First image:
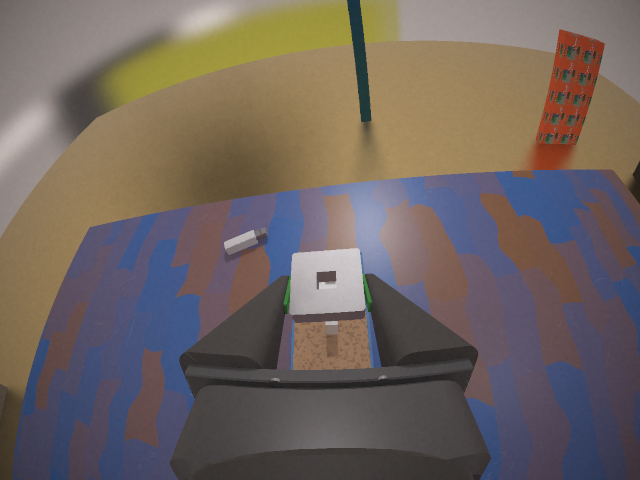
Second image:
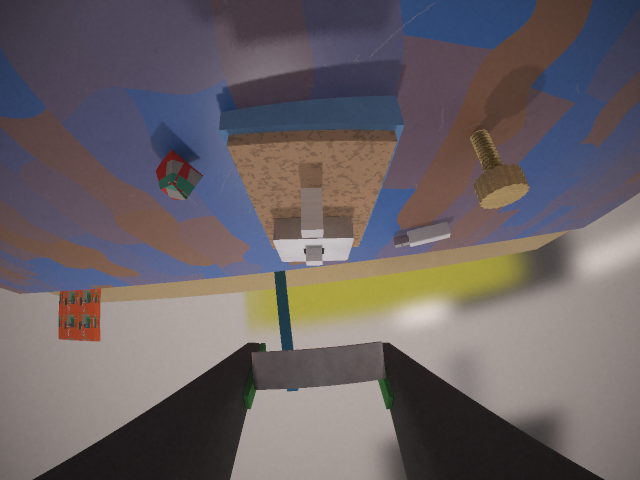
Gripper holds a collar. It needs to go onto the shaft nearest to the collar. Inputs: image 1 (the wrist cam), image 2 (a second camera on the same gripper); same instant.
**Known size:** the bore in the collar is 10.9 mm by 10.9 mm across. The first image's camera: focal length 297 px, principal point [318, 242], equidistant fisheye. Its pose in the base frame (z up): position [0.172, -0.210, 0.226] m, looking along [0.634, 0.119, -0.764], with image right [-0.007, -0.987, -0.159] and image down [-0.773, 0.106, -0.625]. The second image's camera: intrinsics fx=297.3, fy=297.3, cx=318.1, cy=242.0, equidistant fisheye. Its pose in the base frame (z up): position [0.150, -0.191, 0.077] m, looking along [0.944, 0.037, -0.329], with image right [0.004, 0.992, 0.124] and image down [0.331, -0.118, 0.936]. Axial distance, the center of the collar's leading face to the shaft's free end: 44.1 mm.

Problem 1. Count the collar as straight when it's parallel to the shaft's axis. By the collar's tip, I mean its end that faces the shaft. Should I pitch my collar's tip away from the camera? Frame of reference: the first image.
No.

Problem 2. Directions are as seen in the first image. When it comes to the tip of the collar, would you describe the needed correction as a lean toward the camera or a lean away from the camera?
Toward

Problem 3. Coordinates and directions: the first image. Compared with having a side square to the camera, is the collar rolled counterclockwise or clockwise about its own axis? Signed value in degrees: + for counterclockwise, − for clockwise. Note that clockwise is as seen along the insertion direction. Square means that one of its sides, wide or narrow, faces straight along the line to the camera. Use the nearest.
-8.6

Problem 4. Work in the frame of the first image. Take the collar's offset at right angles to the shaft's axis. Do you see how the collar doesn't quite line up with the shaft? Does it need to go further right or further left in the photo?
It needs to go further right.

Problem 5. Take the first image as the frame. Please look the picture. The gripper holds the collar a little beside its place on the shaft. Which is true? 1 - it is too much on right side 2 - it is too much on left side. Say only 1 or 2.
2
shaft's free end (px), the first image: [331, 319]
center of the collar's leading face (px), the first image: [328, 289]
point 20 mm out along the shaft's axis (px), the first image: [330, 306]
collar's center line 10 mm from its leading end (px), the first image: [326, 281]
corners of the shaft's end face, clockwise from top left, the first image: [325, 314], [337, 313], [337, 324], [325, 325]
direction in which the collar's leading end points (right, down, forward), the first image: [0.12, 0.61, 0.79]
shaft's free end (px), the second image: [312, 233]
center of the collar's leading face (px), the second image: [317, 348]
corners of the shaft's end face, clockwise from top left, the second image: [300, 230], [323, 229], [323, 237], [302, 237]
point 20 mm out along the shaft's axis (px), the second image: [313, 283]
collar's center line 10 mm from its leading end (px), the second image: [319, 376]
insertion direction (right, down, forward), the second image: [-0.03, -0.94, 0.33]
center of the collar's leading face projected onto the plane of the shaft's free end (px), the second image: [314, 232]
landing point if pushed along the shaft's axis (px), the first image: [330, 321]

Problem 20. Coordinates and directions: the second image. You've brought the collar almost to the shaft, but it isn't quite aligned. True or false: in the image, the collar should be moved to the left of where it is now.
True

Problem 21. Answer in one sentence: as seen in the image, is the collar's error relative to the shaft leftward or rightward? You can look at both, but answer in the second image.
Its error is rightward.
